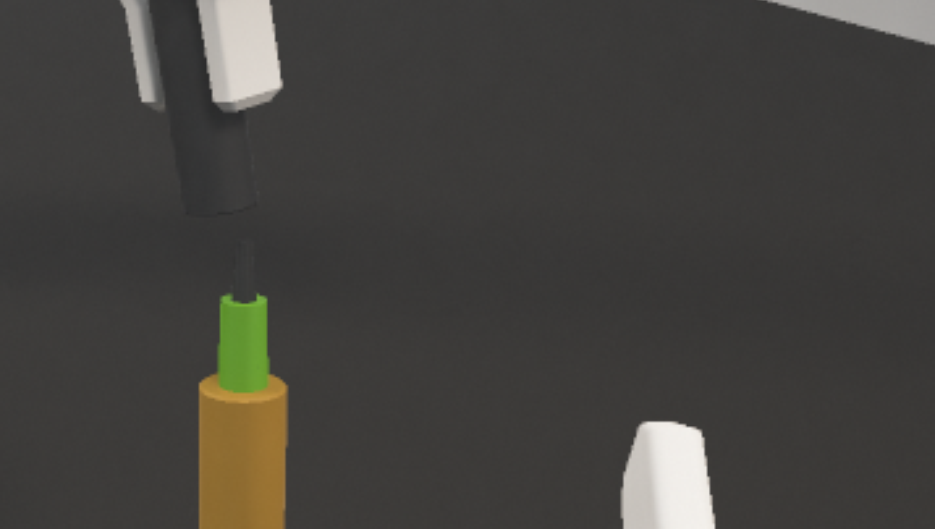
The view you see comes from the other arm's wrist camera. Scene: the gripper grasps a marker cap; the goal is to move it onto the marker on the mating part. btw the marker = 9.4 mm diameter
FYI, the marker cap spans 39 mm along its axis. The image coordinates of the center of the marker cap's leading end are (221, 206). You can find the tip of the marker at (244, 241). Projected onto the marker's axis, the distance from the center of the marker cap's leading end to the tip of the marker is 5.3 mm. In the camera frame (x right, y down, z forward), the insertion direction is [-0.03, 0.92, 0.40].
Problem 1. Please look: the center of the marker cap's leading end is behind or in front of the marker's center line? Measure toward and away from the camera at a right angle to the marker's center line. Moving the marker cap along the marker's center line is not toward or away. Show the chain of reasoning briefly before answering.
Leading end at (221, 206), marker at (244, 241)
Gap along the axis ≈ 5.3 mm
Pushed straight on, it lands at (221, 235)
Its miss has a component of 5.4 px away from the viewer
Scale that way ≈ 1.4 px/mm
Offset = 5.4 / 1.4 = 3.9 mm
Answer: Behind
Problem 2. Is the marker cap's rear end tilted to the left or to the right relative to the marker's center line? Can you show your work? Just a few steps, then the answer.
Leading end at (221, 206)
30 mm back along its center line: (194, 37)
If it were straight, that would be at (221, 36)
The difference has a component of 27.7 px to the left
At about 5.78 px/mm, that's 27.7 / 5.78 = 4.8 mm
Its rear end leans asin(4.8 / 30) = 9° that way, so its leading end points to the right
Answer: Left
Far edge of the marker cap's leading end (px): (221, 199)
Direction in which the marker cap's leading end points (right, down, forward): [0.13, 0.92, 0.38]
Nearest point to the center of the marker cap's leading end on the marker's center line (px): (244, 212)
